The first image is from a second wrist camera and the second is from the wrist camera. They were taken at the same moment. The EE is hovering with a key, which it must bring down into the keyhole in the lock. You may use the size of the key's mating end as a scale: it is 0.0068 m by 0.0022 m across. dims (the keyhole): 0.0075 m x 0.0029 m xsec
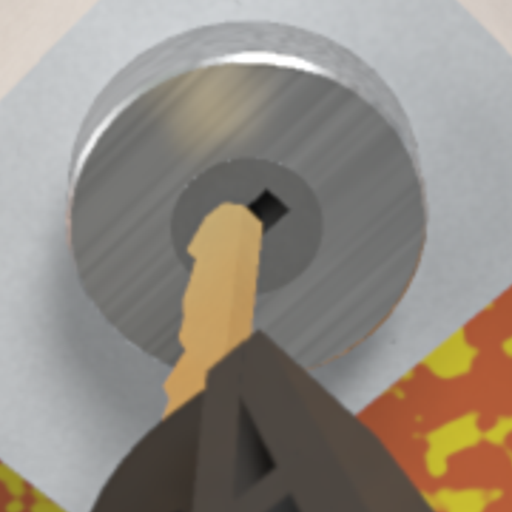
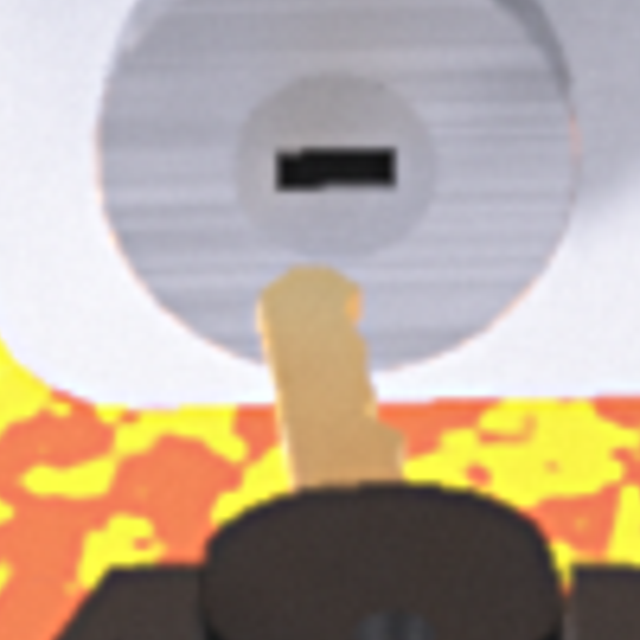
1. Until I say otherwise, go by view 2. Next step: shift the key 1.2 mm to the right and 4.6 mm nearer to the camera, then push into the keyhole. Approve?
Not yet. Swing the key's back end 7.0° to the left, pivoting on its tip. Then make that move, and guide it straight in.
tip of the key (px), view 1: (224, 219)
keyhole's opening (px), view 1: (246, 228)
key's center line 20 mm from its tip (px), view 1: (205, 364)
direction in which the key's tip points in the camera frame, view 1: [0.09, -0.66, 0.75]
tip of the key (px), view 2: (310, 281)
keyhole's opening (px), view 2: (335, 168)
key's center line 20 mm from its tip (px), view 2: (346, 446)
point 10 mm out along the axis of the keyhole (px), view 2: (332, 239)
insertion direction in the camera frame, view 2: [0.00, -0.60, 0.80]
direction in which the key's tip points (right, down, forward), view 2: [-0.12, -0.59, 0.80]
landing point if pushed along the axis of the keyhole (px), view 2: (312, 233)
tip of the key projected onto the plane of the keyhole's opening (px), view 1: (222, 181)
